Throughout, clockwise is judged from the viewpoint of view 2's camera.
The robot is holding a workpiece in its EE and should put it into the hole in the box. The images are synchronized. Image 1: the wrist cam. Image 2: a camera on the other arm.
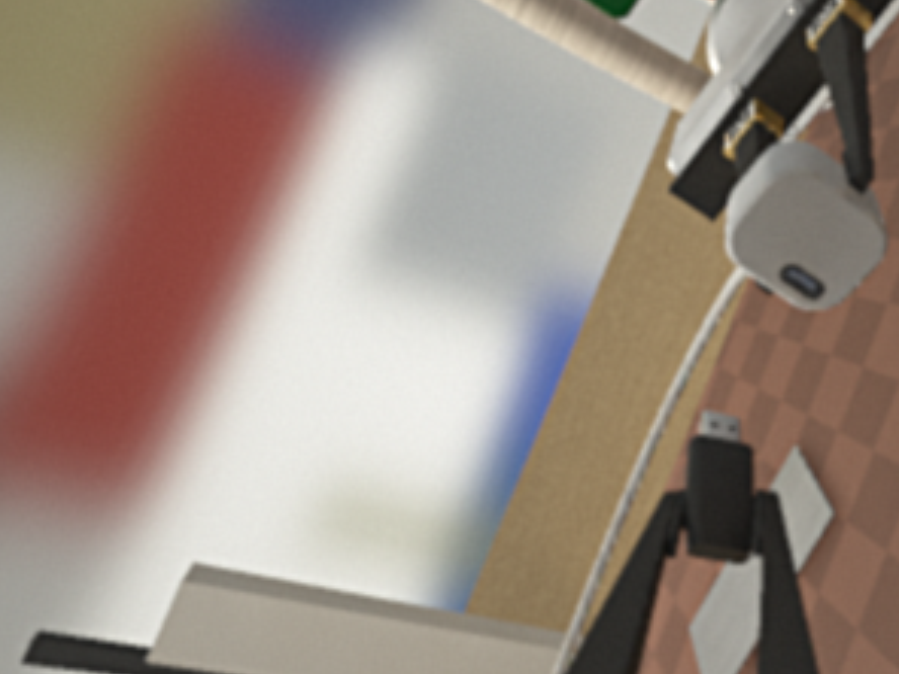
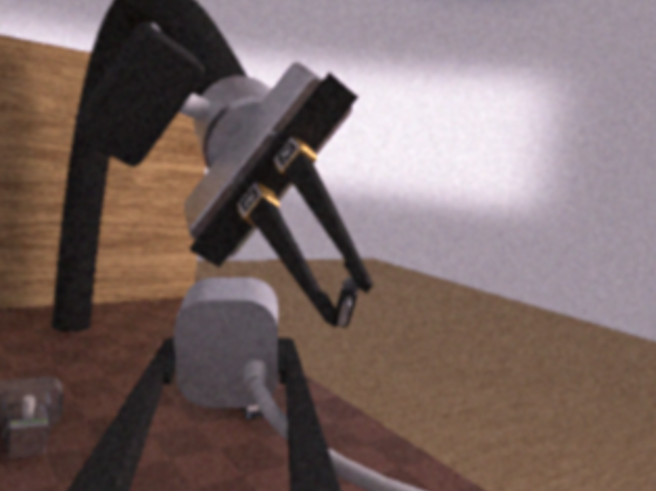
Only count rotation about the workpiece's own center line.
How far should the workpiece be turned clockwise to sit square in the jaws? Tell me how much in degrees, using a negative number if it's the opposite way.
+23.8
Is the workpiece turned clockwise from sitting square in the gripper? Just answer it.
no
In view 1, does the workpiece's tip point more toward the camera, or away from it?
away
